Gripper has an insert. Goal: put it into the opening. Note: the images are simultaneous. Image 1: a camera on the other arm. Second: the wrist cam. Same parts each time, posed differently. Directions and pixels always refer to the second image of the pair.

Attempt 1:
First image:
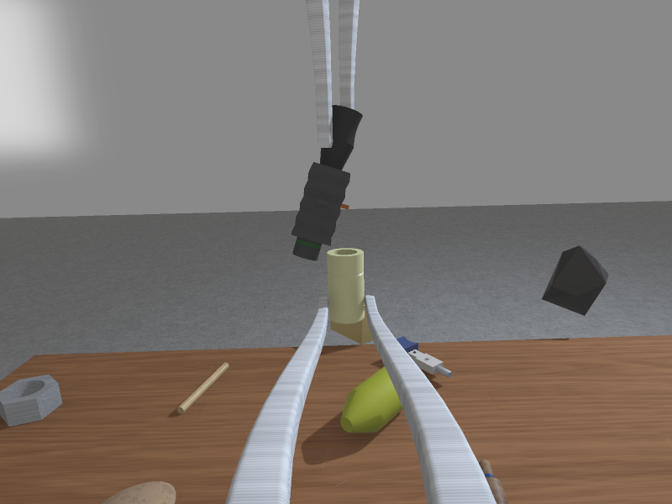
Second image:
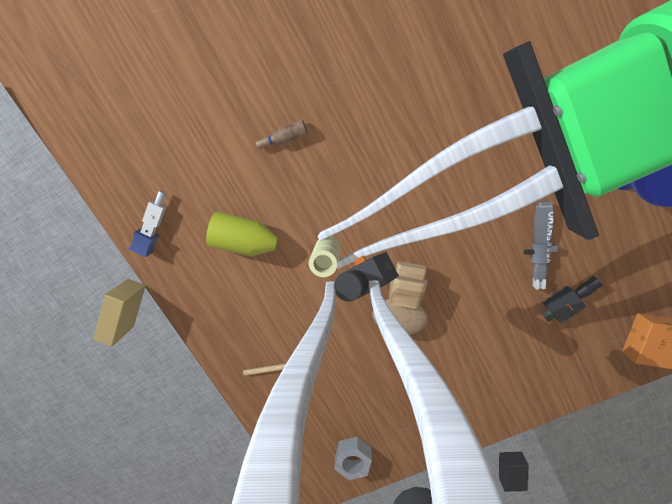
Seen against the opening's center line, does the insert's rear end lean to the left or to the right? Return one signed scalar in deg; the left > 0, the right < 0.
17
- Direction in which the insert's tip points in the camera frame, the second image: [0.34, -0.09, 0.94]
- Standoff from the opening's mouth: 0.004 m

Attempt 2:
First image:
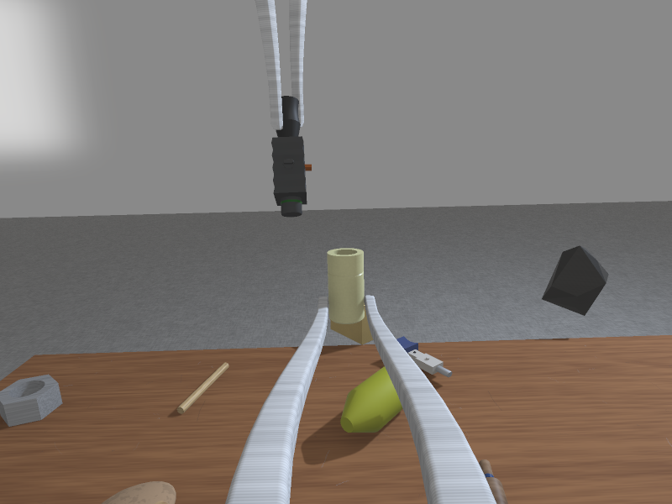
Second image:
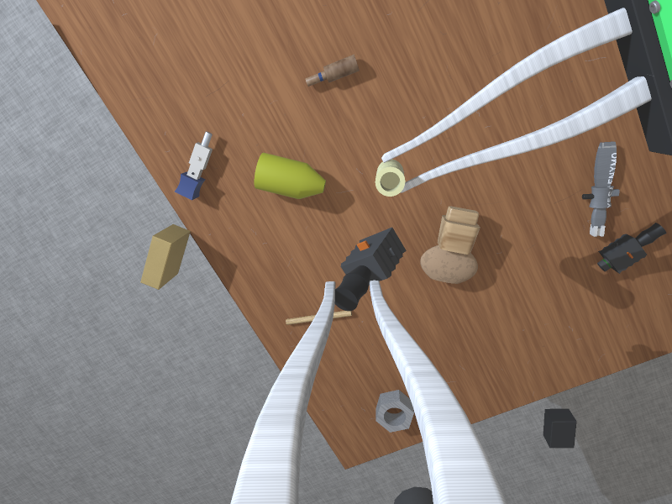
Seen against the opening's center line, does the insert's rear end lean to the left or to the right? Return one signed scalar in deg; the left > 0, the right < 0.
18
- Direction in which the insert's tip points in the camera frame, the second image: [0.42, -0.49, 0.76]
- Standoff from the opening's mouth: 0.014 m

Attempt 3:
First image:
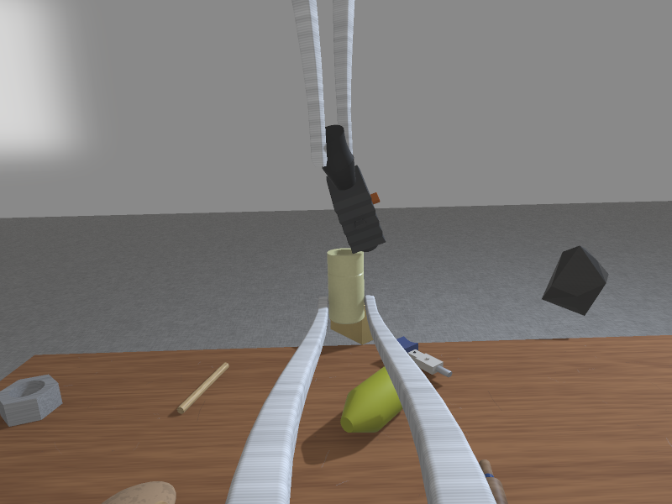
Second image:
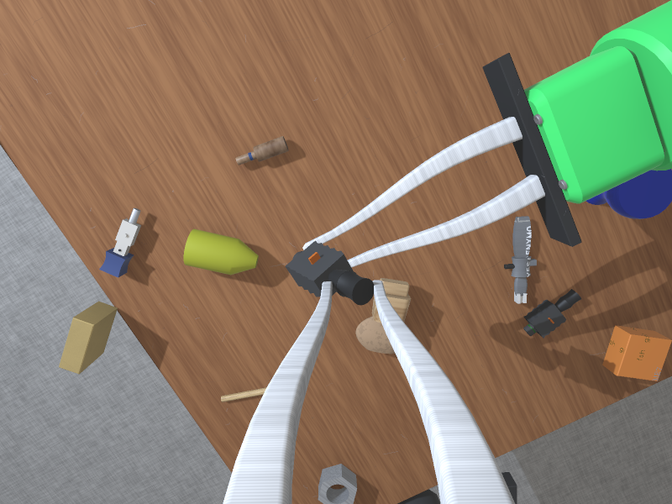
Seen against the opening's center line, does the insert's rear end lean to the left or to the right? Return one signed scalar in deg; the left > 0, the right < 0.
-34
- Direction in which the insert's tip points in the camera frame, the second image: [-0.56, -0.23, 0.80]
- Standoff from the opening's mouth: 0.003 m
